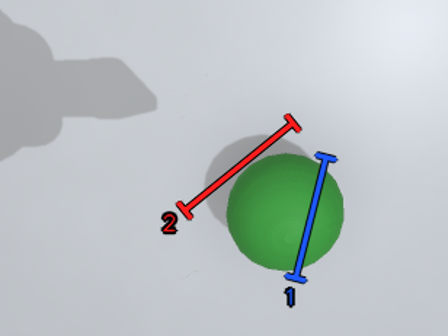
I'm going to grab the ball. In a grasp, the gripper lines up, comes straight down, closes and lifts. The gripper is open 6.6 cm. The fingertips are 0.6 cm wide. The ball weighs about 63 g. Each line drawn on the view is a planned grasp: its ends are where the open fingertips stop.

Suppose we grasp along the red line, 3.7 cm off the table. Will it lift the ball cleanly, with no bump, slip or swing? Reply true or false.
false
